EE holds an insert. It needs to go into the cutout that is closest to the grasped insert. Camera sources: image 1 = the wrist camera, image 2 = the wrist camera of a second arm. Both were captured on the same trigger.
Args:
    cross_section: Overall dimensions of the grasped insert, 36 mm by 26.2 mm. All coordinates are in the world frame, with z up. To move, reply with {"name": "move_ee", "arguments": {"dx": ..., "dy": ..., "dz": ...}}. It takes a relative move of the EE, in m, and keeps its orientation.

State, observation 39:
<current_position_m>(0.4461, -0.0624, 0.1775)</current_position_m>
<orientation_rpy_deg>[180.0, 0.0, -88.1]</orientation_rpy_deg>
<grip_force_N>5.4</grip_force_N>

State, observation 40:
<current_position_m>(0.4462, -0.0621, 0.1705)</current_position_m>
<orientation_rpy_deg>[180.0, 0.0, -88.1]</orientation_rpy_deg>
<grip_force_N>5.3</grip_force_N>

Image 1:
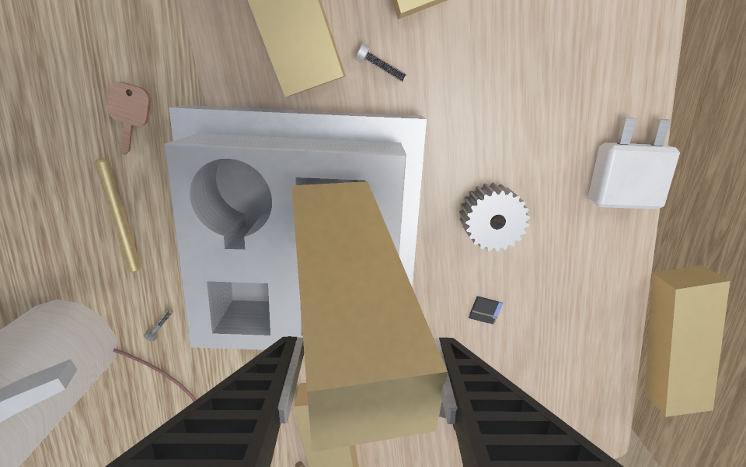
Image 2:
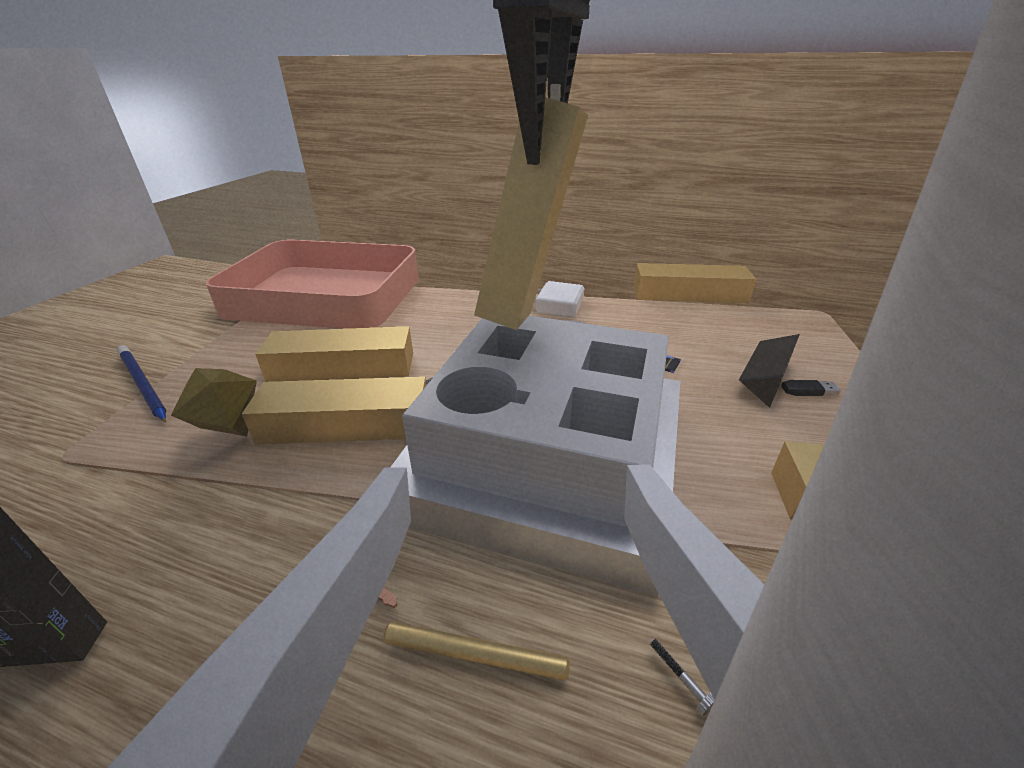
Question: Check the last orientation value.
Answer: [180.0, 0.0, -88.1]
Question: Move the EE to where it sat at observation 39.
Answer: {"name": "move_ee", "arguments": {"dx": -0.0001, "dy": -0.0003, "dz": 0.0070}}
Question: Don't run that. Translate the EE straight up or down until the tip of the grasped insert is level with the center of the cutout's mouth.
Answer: {"name": "move_ee", "arguments": {"dx": 0.0000, "dy": 0.0000, "dz": -0.0175}}
